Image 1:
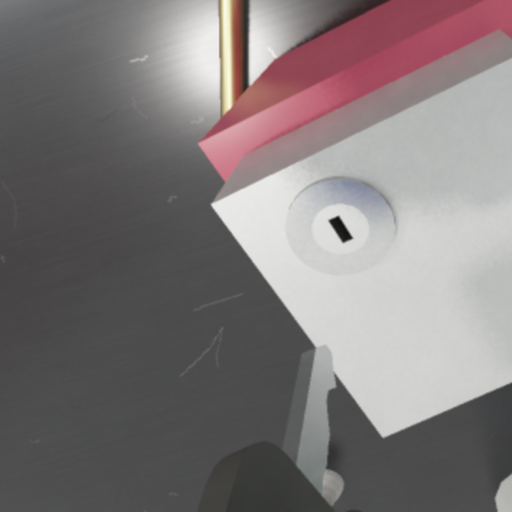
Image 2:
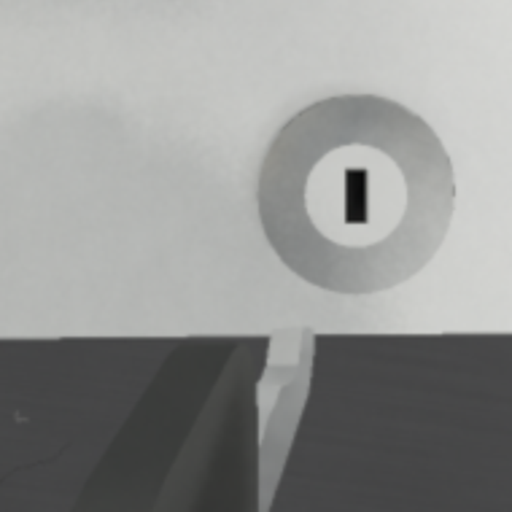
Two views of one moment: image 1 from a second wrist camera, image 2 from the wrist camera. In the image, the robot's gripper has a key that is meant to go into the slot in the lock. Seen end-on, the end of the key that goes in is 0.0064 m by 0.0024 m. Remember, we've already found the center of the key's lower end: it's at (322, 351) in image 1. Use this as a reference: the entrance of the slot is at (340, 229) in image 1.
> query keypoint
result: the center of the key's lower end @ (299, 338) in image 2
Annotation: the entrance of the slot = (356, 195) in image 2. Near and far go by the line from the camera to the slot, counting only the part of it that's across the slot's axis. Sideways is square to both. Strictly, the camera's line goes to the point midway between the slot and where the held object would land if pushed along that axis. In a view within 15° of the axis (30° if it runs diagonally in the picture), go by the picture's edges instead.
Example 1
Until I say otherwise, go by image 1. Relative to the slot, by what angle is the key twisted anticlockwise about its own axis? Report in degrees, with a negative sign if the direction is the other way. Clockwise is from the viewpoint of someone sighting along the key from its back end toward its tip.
0

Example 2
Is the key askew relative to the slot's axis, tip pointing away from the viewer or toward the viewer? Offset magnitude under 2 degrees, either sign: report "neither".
neither

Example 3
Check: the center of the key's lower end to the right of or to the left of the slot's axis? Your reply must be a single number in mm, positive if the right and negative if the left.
0
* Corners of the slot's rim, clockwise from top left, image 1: (327, 220), (338, 214), (353, 238), (342, 243)
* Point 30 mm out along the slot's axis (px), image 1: (328, 314)
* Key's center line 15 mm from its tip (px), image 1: (309, 430)
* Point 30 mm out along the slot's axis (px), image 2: (316, 293)
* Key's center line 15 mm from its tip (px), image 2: (261, 434)
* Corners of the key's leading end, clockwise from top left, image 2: (284, 327), (313, 326), (314, 349), (285, 349)
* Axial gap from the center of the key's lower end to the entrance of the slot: 39 mm
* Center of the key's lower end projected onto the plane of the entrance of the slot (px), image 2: (356, 196)
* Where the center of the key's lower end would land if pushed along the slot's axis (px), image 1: (340, 229)
